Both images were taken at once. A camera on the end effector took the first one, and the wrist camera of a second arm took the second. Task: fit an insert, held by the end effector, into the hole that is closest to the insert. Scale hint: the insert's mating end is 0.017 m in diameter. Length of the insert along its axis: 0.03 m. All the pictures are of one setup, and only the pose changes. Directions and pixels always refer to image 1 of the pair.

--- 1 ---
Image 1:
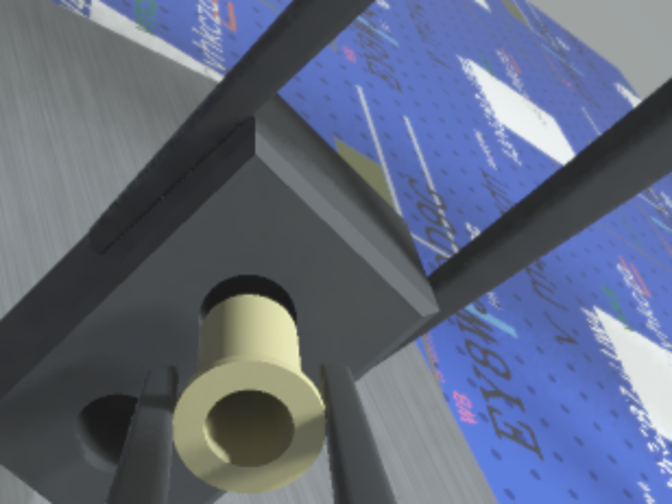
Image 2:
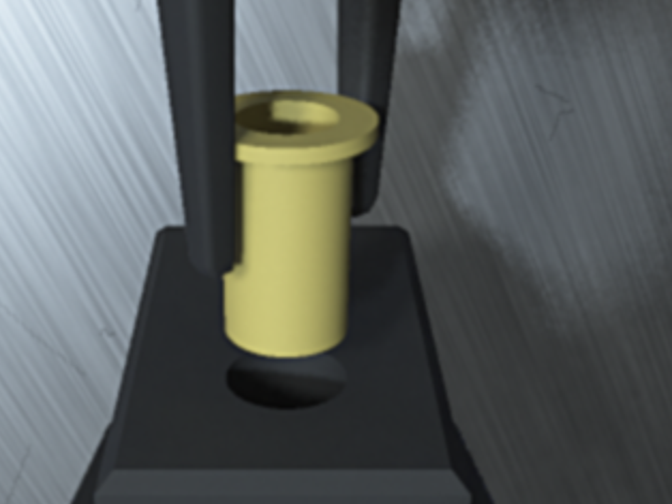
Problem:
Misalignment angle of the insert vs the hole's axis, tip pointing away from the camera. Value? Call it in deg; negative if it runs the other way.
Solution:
0.0
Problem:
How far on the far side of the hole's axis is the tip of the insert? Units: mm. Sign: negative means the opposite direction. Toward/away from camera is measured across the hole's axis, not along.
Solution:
0
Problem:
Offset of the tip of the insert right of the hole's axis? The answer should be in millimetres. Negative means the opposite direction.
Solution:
0
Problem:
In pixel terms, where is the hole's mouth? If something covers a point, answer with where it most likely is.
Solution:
[247, 319]
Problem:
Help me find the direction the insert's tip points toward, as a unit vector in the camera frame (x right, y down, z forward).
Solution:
[-0.01, -0.44, 0.90]

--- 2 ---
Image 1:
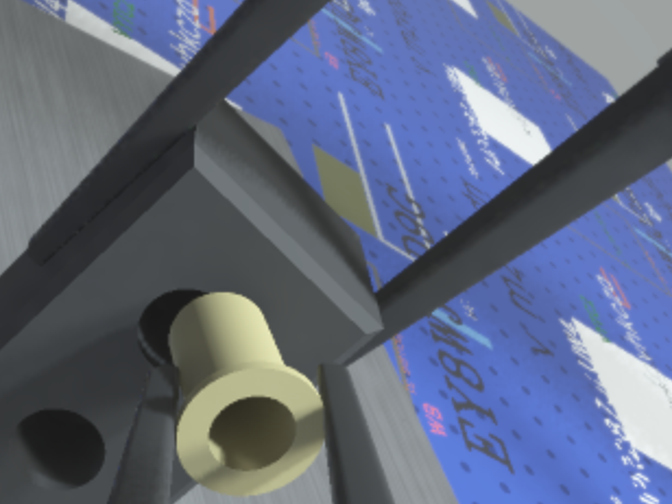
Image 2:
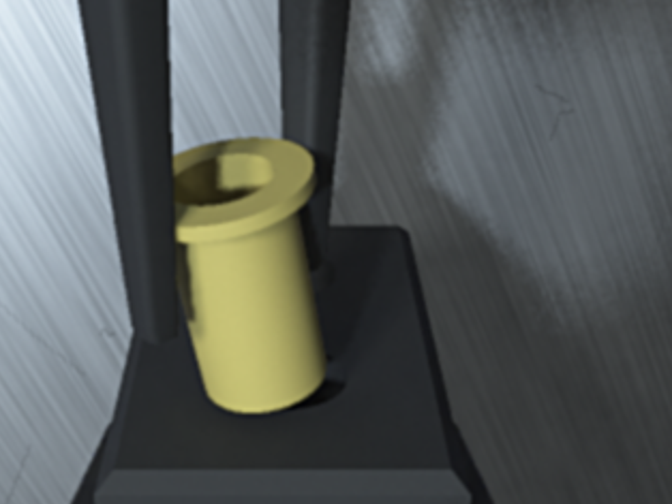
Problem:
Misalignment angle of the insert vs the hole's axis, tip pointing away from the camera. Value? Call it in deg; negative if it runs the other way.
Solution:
-2.9
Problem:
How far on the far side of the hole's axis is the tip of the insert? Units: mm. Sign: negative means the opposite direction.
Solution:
-2
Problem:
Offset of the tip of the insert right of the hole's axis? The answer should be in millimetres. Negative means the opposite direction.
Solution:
+5
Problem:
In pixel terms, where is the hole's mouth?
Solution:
[187, 334]
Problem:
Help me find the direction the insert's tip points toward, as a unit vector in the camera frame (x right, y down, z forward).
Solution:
[-0.20, -0.48, 0.85]

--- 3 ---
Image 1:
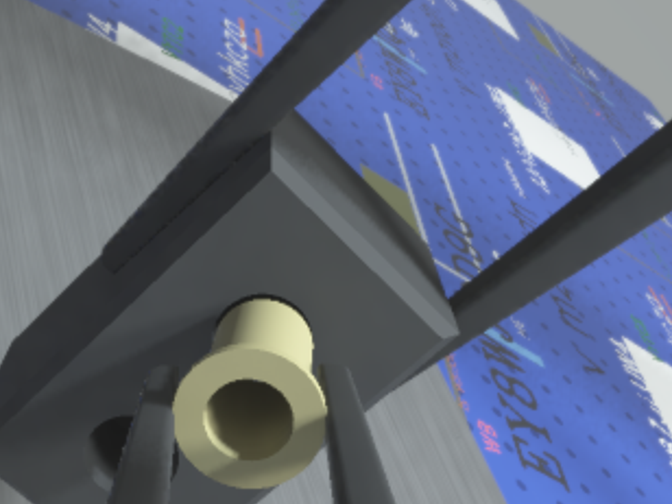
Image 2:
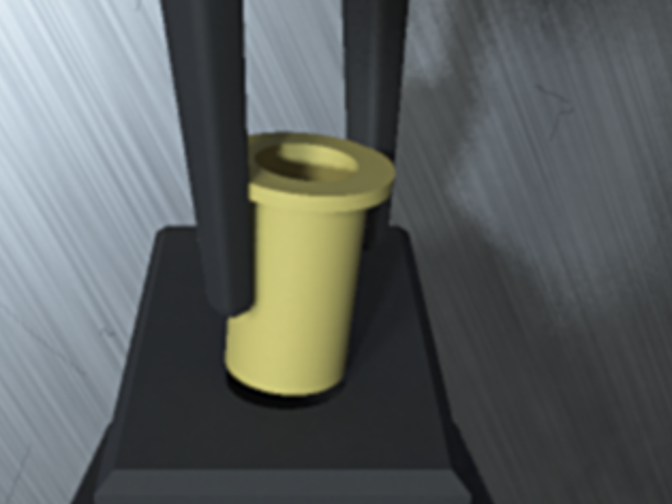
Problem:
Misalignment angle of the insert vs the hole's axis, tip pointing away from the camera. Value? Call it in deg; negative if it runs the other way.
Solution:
+3.5
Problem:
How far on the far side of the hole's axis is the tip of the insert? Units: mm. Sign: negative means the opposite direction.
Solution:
0
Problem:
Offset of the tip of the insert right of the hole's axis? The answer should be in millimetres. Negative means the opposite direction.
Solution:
0
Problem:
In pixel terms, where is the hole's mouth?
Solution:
[262, 340]
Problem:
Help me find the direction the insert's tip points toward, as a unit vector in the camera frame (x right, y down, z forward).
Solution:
[0.08, -0.36, 0.93]
